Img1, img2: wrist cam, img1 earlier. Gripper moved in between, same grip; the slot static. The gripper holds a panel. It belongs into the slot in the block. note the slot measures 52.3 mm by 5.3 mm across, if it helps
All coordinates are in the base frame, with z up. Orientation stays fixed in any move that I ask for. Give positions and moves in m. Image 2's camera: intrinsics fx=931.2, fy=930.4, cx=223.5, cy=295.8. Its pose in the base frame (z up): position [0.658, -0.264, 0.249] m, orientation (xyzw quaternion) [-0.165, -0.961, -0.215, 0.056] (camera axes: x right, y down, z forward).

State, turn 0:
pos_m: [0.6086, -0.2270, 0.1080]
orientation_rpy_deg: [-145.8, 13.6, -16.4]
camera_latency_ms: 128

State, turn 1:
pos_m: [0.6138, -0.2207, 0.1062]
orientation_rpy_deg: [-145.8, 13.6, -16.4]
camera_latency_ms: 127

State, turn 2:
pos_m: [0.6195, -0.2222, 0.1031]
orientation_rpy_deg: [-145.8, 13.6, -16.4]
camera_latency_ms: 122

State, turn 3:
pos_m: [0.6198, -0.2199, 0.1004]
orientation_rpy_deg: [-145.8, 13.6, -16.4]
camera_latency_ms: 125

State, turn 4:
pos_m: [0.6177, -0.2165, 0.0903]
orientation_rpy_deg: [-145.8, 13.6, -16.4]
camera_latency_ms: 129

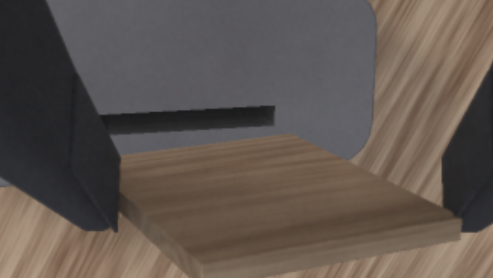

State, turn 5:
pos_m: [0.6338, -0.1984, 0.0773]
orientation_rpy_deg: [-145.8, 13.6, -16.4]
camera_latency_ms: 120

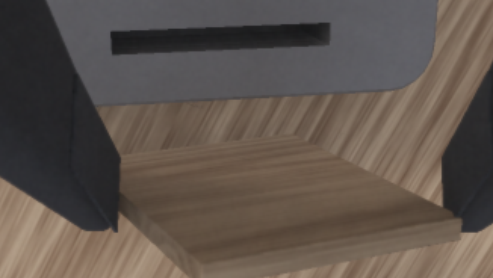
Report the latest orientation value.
[-145.8, 13.6, -16.4]
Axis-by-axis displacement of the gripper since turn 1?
[0.0200, 0.0223, -0.0289]
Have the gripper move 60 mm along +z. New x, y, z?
[0.6338, -0.1984, 0.1373]
